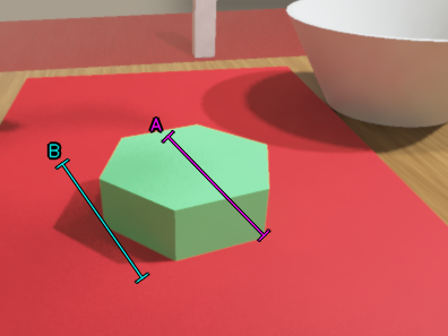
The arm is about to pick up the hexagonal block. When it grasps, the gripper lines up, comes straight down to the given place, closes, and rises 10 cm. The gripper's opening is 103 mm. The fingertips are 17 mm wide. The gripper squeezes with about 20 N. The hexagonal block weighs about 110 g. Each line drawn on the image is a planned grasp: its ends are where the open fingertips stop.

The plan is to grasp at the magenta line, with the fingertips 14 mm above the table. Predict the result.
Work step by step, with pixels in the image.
Open fingertips: [168, 136] and [263, 235]
Way in: clear.
The fingers overlap it by 11 mm from their tips.
Width at the pads: 72 mm
Once gripped, the pads press on it head-on.
Weight: about 110 g
Center of mass: [187, 184], 10 mm horizontally from the middle of where it's gripped
The pads can hold that.
Answer: It's held firmly, and lifts cleanly.
